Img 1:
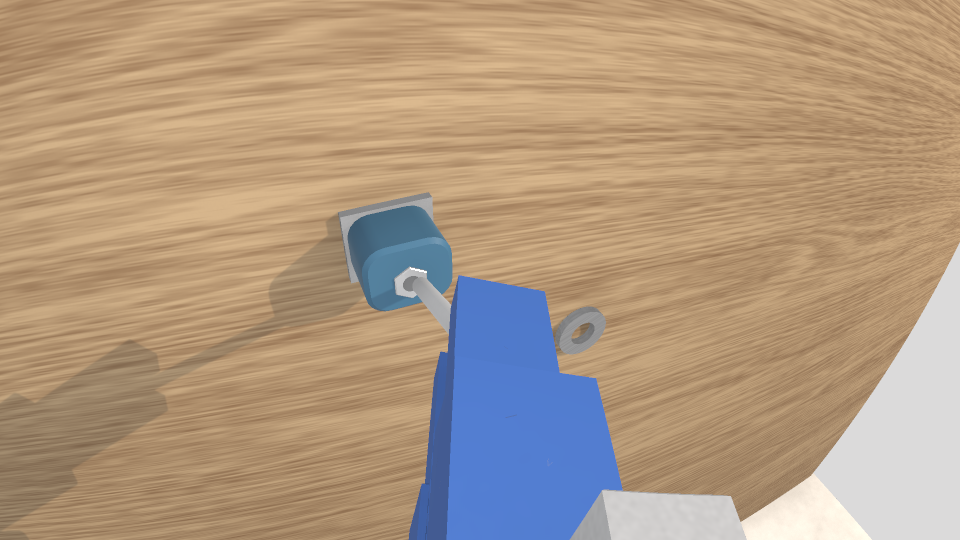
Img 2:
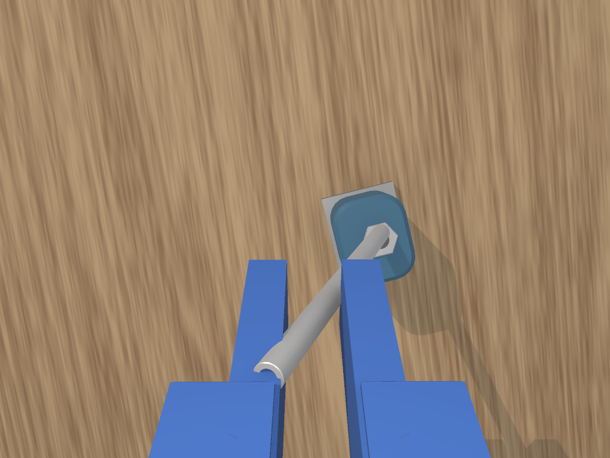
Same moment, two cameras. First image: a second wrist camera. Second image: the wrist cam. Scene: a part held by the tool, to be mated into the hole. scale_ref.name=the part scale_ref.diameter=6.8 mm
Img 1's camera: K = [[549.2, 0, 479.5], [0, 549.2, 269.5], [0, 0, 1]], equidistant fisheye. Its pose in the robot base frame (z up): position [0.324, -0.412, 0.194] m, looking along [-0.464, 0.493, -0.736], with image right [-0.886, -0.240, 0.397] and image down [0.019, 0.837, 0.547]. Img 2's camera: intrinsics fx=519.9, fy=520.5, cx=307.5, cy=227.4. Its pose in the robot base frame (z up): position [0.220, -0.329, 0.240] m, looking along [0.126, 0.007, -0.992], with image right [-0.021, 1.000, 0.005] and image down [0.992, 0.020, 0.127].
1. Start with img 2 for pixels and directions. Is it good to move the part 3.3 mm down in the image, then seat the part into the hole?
Not yet. Swing the part's tail end 20° right and 8° up in the image, pivoting on its tip. Then make that move, and guide it straight in.
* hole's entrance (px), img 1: (411, 283)
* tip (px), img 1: (420, 285)
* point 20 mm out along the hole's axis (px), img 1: (428, 315)
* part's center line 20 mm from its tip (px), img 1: (434, 300)
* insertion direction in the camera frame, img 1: [-0.40, -0.55, 0.74]
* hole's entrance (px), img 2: (380, 240)
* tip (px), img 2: (381, 232)
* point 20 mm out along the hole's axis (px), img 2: (388, 248)
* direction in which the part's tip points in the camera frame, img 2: [0.33, -0.25, 0.91]
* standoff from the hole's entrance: 1.4 mm
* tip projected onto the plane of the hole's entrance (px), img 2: (380, 231)
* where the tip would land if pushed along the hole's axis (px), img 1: (419, 283)

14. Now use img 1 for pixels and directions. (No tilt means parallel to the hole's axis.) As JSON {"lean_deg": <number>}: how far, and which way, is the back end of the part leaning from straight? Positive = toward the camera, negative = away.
{"lean_deg": 21}

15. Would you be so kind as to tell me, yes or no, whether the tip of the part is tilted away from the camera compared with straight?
Yes
